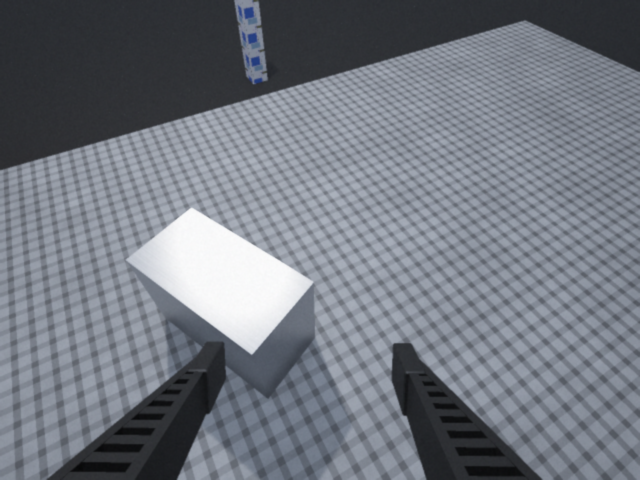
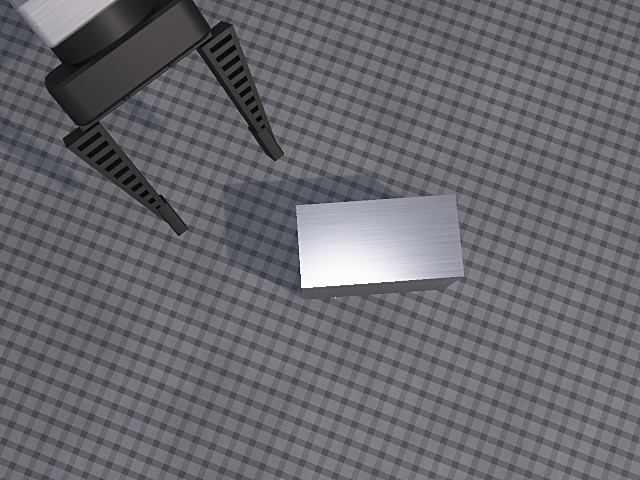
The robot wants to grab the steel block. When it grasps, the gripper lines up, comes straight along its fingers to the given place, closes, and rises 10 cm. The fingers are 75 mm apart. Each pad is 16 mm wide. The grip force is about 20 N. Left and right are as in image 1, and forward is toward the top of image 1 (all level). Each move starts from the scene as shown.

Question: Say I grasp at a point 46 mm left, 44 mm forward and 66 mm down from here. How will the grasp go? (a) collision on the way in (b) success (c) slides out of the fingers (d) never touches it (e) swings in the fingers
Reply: c

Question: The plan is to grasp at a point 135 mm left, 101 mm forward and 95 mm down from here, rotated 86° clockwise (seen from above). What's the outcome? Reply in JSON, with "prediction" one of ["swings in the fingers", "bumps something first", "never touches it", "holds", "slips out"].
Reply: {"prediction": "slips out"}

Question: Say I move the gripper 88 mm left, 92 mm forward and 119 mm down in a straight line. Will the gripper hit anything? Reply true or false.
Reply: true
